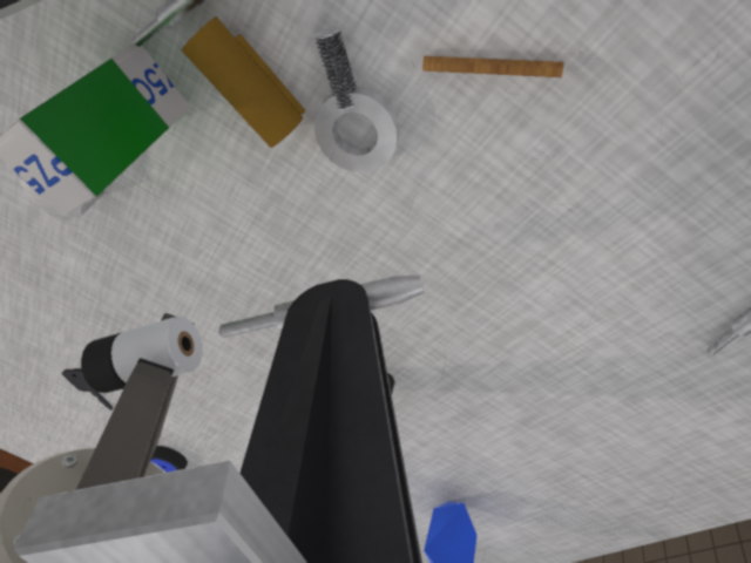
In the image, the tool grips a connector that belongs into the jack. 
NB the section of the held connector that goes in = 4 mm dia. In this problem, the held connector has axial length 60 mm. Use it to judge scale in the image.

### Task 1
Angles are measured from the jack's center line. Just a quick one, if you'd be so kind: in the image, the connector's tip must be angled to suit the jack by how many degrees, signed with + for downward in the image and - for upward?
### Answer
+2°

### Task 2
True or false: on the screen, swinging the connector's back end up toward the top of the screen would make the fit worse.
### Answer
False

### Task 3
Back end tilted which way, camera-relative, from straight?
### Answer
Away from the camera.

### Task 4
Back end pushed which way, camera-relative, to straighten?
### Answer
Toward the camera.

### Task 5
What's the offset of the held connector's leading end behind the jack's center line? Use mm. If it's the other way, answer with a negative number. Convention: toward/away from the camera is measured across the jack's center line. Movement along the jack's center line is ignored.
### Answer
+1

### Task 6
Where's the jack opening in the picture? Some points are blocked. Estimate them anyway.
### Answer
(186, 343)

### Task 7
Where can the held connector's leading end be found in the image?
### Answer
(221, 331)

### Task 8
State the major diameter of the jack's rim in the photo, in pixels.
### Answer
16 px

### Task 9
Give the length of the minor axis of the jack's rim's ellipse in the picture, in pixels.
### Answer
9 px

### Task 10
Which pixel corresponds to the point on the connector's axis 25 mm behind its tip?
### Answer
(302, 312)

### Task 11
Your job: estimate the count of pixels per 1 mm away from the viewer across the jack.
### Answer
2.0

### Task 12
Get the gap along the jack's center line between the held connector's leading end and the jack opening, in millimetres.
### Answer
11 mm

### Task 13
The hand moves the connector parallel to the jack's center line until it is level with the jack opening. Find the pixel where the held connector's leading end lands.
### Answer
(187, 340)

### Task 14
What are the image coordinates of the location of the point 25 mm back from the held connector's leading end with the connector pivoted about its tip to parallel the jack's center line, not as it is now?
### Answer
(299, 310)
